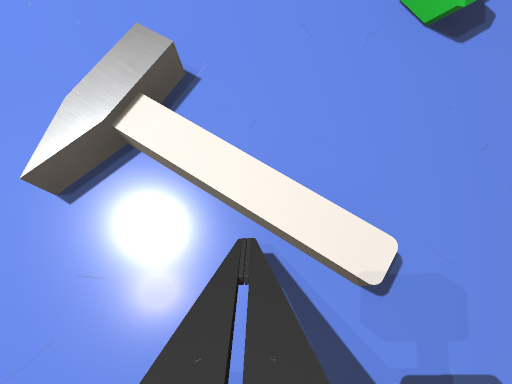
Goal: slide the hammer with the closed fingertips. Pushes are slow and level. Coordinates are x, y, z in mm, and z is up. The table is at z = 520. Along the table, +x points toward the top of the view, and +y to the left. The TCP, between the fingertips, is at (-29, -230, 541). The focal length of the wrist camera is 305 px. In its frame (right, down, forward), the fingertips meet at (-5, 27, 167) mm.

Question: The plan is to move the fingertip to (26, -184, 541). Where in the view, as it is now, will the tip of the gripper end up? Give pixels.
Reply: (173, 150)

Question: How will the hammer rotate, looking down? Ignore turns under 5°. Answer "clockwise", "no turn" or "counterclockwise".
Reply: counterclockwise
